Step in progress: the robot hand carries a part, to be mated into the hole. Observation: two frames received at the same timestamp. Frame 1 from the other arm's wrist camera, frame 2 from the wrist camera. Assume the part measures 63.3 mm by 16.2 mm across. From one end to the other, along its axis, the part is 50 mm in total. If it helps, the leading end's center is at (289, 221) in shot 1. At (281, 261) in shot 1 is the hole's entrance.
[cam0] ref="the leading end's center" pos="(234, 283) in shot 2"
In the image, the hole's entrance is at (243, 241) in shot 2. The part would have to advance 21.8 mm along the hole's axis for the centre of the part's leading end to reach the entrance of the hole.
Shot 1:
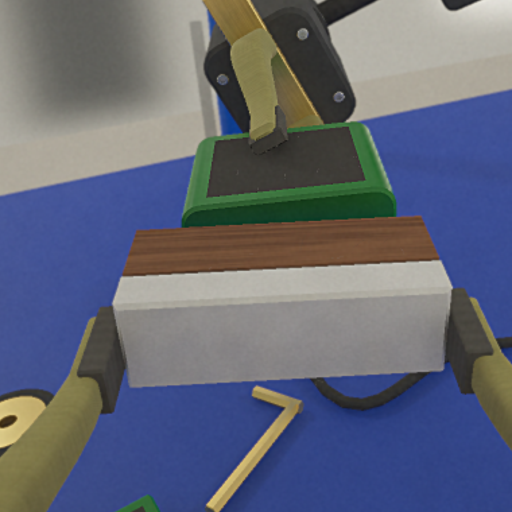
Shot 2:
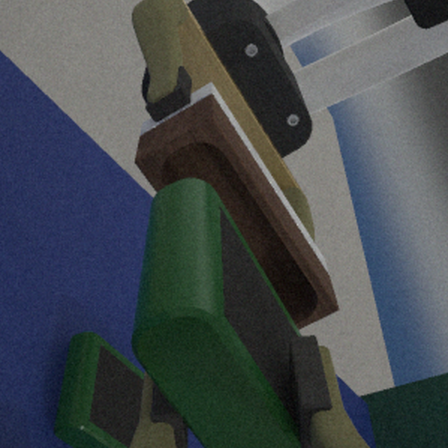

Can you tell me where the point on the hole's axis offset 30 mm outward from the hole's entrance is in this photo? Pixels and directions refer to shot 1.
(278, 201)
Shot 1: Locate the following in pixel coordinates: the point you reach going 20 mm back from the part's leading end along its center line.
(286, 187)
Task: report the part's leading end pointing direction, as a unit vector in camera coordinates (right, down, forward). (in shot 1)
[0.03, 0.43, -0.90]
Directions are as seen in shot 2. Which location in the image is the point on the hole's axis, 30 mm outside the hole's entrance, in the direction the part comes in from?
(250, 307)
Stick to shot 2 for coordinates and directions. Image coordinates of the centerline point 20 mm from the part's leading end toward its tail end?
(238, 335)
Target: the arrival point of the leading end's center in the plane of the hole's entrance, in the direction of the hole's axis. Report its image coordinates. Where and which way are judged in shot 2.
(231, 237)
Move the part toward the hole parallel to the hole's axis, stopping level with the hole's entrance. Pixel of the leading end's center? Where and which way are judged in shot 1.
(292, 267)
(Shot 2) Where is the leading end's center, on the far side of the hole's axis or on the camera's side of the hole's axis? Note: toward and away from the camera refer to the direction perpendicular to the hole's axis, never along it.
camera's side
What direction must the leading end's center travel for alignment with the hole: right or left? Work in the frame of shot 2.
right
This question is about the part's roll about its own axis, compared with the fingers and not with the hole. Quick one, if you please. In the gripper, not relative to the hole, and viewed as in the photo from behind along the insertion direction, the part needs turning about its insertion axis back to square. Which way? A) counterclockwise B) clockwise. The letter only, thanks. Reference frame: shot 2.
B
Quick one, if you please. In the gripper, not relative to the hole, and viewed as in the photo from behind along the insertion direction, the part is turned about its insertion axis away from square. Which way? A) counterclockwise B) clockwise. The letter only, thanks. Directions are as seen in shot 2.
A
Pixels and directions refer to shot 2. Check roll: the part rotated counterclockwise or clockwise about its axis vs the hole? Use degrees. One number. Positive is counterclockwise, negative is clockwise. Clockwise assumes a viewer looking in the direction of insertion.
-4
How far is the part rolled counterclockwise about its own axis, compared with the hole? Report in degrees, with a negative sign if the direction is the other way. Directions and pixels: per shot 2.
-4
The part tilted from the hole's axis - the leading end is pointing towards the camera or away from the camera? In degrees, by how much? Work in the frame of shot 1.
0°
